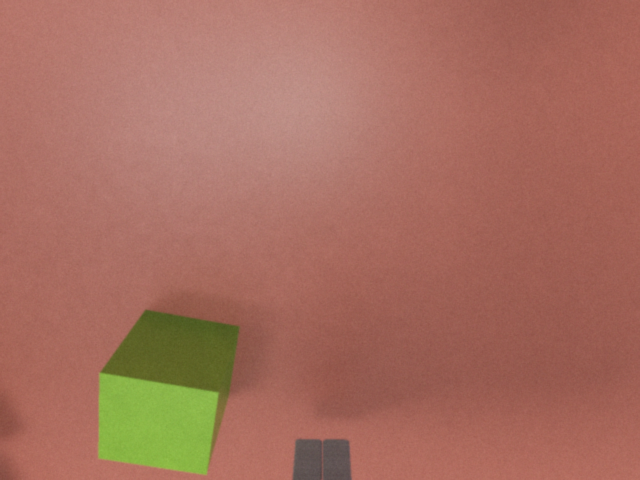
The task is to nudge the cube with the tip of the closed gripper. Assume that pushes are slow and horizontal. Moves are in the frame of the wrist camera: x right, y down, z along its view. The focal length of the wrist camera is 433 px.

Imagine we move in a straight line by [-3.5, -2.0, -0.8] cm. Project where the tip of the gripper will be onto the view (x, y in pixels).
[211, 395]

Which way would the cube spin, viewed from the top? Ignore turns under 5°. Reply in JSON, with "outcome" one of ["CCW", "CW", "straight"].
{"outcome": "straight"}

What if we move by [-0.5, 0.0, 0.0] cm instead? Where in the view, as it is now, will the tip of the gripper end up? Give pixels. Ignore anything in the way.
[307, 447]

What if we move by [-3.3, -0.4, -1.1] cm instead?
[214, 453]
